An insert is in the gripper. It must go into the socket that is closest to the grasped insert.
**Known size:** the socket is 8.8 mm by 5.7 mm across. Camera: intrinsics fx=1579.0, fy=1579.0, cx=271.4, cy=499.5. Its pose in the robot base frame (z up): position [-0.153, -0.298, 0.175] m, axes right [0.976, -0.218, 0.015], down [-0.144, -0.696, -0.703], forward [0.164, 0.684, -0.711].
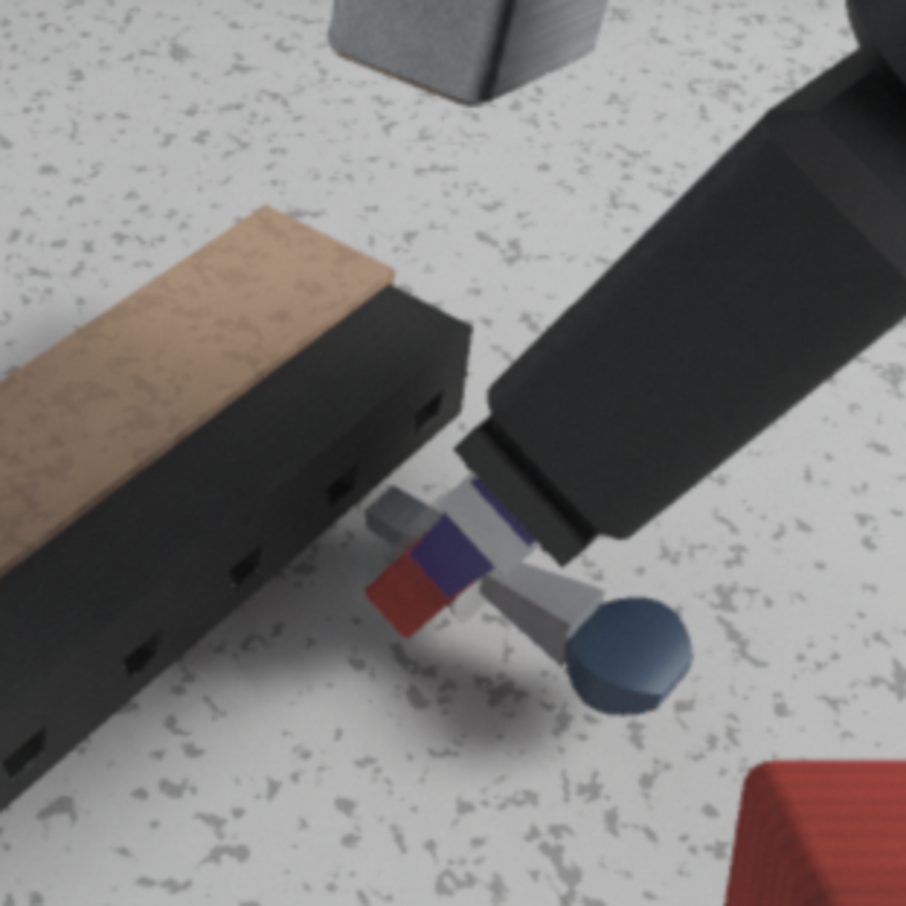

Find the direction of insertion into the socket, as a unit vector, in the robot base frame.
[-0.60, 0.80, 0.00]

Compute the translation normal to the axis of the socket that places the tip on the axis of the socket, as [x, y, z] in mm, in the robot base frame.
[0.1, 0.1, 0.0]

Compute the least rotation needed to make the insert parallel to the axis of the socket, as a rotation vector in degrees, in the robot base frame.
[0, 0, 0]

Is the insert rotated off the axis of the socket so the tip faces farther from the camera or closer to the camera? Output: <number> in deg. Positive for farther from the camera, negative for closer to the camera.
0

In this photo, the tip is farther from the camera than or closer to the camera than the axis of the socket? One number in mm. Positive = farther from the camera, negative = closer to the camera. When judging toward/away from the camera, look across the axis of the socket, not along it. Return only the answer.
-0.1

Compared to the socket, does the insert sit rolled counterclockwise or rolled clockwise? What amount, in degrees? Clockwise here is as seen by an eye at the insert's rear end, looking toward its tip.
Unclear from this view: probably between 6° clockwise and 23° counterclockwise. I'd look again from closer, or from another side.

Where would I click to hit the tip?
[377, 507]

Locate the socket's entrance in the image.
[342, 486]

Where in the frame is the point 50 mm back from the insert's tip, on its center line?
[618, 649]

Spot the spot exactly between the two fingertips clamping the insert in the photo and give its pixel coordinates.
[436, 568]

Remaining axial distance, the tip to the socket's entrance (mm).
8.1 mm

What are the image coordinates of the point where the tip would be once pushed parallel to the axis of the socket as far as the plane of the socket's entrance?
[342, 486]

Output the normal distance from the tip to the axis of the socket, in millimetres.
0.1 mm

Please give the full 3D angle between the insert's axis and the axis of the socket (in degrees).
0°
